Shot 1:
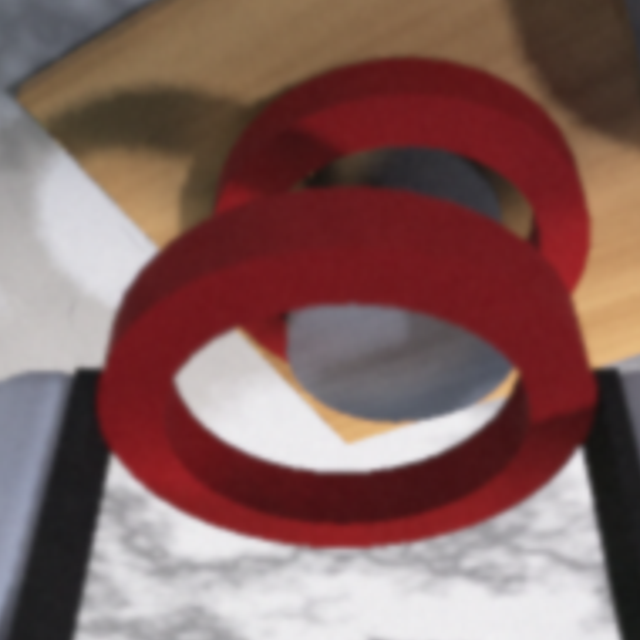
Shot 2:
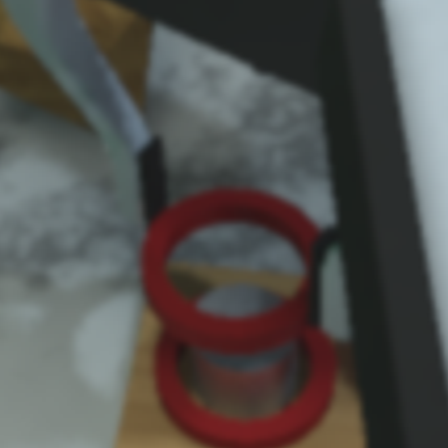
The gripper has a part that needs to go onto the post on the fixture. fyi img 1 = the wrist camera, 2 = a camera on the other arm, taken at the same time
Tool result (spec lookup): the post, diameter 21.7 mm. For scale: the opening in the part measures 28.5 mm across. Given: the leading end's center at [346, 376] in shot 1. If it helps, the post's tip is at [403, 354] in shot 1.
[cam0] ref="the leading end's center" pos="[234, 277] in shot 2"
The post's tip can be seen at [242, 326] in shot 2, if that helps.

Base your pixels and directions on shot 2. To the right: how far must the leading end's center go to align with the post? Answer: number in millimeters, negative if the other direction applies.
1

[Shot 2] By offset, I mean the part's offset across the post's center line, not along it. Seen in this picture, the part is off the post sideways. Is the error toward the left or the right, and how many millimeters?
Toward the left, 1 mm

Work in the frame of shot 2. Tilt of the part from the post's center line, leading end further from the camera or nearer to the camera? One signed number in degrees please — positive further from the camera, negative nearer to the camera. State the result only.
0

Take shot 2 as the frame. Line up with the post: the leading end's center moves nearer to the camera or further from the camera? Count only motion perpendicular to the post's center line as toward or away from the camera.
Nearer

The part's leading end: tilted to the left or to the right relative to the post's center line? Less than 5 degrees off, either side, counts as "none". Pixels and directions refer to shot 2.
none
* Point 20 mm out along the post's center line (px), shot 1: [416, 547]
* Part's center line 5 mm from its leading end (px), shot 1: [347, 424]
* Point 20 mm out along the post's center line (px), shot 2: [241, 263]
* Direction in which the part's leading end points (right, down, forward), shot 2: [0.09, 0.72, 0.69]
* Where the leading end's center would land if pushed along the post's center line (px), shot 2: [235, 298]
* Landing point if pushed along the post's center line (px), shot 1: [345, 317]

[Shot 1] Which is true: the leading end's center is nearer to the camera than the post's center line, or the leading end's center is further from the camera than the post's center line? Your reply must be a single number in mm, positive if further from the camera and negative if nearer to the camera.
-5

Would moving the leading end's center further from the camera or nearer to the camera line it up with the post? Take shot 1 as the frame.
Further

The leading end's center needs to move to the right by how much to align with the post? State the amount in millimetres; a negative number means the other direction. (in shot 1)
5

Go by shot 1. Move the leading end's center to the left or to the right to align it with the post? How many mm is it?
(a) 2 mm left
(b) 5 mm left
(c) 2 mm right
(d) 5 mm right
d
